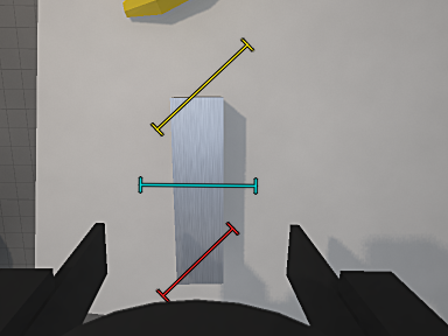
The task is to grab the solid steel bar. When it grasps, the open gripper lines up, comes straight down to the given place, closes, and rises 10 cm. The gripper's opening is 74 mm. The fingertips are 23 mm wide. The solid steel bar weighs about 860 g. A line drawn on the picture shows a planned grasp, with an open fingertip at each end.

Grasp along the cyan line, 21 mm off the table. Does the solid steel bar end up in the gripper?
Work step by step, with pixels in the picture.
Open fingertips: (140, 184) and (255, 186)
Way in: clear.
The fingers overlap it by 10 mm from their tips.
Width at the pads: 30 mm
Once gripped, the pads press on it head-on.
Weight: about 860 g
Center of mass: (198, 188), 4 mm horizontally from the middle of where it's gripped
The pads can hold that.
Answer: Yes
